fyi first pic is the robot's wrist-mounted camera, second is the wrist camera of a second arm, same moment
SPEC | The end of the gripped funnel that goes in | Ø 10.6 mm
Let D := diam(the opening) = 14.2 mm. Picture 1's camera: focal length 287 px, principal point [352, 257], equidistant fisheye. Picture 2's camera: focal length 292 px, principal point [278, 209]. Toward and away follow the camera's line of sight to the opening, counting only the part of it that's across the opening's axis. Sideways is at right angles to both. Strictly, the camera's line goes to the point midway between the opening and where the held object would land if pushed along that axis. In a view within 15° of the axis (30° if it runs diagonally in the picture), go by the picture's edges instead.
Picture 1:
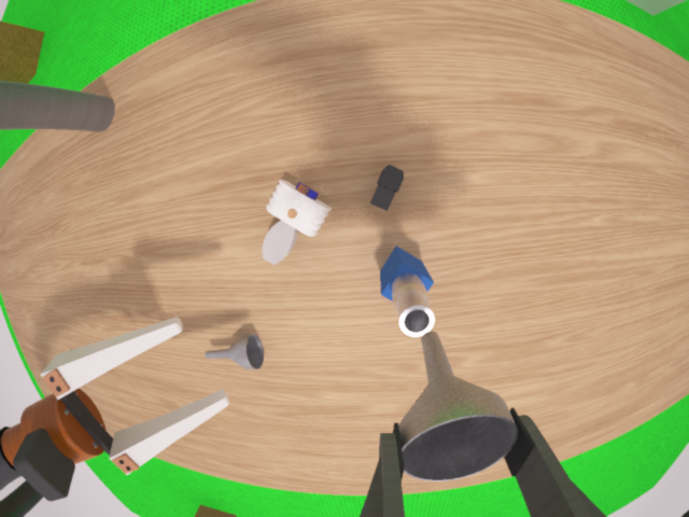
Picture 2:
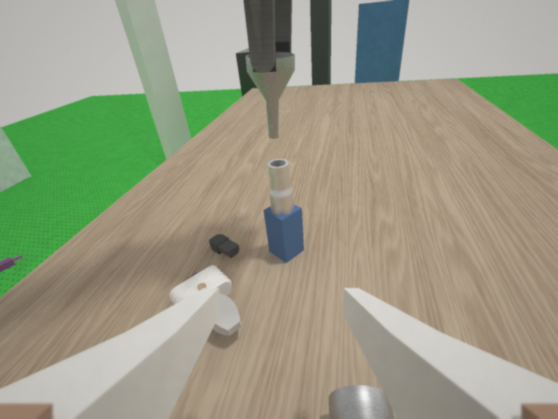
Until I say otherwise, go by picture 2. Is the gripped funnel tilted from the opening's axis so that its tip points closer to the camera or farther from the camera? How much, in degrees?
farther, 1°

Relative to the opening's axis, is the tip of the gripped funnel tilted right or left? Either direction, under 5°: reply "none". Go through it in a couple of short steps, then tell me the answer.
Tip at [273, 137]
30 mm back along its center line: [272, 100]
If it were straight, that would be at [270, 100]
The difference has a component of 2.2 px right
At about 1.25 px/mm, that's 2.2 / 1.25 = 1.8 mm
Its rear end leans asin(1.8 / 30) = 3° that way, so its tip points left
Final answer: none

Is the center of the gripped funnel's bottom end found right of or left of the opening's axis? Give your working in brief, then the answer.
Tip at [273, 137], opening at [278, 163]
Gap along the axis ≈ 23.0 mm
Pushed straight in, it lands at [276, 161]
Its miss has a component of 1.8 px left
Scale that way ≈ 1.12 px/mm
Offset = 1.8 / 1.12 = 1.6 mm
Final answer: left

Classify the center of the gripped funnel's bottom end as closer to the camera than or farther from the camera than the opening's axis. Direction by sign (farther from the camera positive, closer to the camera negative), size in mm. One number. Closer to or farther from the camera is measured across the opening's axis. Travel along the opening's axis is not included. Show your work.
Picture 2: tip at [273, 137], opening at [278, 163]
Picture 1: tip at [430, 338], opening at [416, 321]
Let g be the gap along the axis, d the offset away from picture 2's camera, and s the offset to the right in picture 2
s ≈ -1.6 mm
In picture 2 it looks 22.4 mm out along the axis: 0.91 g + 0.42 d = 22.4
In picture 1 it looks 3.7 mm across the axis (right is positive): 1.0 d + 0.02 s = 3.7
Solving: g = 22.9 mm, d = 3.7 mm
Final answer: +3.7
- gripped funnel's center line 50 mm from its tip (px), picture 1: [452, 422]
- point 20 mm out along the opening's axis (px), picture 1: [422, 340]
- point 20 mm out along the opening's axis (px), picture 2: [276, 141]
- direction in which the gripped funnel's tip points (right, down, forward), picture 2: [0.03, 0.82, 0.57]
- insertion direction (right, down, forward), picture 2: [0.09, 0.83, 0.56]
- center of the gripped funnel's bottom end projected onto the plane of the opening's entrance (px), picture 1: [422, 316]

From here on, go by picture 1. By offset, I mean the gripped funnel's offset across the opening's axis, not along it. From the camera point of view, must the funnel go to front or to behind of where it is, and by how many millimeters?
To behind, 1.6 mm
